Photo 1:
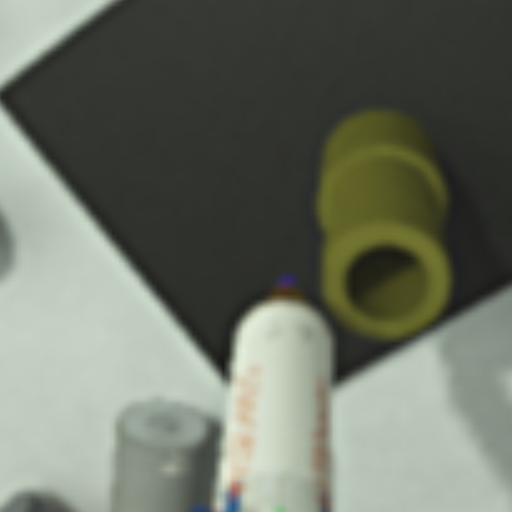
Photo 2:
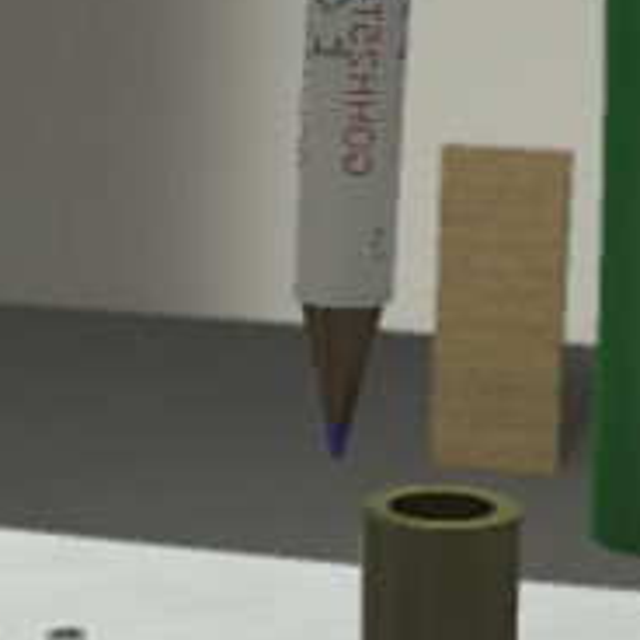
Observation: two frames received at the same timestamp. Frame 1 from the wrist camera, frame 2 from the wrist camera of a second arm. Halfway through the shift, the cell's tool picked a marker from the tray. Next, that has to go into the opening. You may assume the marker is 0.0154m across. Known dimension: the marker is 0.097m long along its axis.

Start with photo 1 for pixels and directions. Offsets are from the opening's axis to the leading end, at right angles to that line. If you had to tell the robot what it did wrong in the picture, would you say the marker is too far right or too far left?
I'd say it's too far left.
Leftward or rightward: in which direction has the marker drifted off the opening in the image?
Leftward
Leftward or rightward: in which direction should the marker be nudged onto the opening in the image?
Rightward
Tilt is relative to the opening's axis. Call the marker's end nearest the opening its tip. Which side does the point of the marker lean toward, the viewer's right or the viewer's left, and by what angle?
The viewer's left, 2°
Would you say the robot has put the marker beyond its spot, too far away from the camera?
No
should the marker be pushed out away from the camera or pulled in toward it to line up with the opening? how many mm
pushed out away from the camera, 2 mm
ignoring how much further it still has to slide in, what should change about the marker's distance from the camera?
make it farther
